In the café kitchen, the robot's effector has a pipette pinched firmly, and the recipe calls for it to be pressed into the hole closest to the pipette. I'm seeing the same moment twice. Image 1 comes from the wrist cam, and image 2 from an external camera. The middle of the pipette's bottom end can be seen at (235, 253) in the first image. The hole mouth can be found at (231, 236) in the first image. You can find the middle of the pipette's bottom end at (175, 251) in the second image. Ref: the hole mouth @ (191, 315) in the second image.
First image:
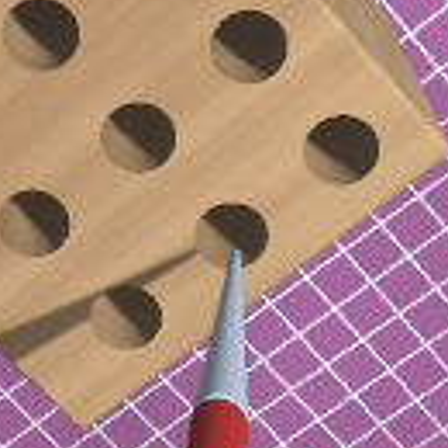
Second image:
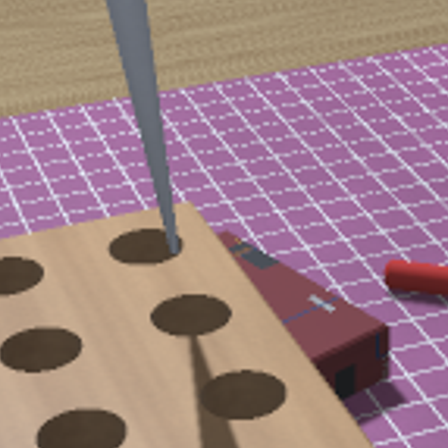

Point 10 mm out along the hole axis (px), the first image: (235, 271)
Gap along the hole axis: 8.5 mm
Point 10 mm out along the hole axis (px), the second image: (187, 243)
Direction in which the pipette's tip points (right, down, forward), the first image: [0.12, -0.26, 0.96]
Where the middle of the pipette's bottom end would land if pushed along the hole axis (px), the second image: (177, 312)
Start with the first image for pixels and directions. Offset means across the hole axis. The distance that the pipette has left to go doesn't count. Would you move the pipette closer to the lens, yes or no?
No
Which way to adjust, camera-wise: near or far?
Far.
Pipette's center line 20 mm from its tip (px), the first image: (229, 316)
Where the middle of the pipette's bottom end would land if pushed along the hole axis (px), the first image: (232, 224)
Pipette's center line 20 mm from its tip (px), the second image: (147, 107)
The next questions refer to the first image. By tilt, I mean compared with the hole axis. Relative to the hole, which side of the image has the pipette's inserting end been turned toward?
Right
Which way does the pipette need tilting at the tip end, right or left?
Left
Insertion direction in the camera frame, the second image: [0.01, 0.95, 0.32]
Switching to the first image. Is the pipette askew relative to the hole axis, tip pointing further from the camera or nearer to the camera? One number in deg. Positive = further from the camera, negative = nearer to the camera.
6.2
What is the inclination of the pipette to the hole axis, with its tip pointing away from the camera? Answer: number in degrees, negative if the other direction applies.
6.2
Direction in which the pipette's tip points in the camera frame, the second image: [0.13, 0.92, 0.37]
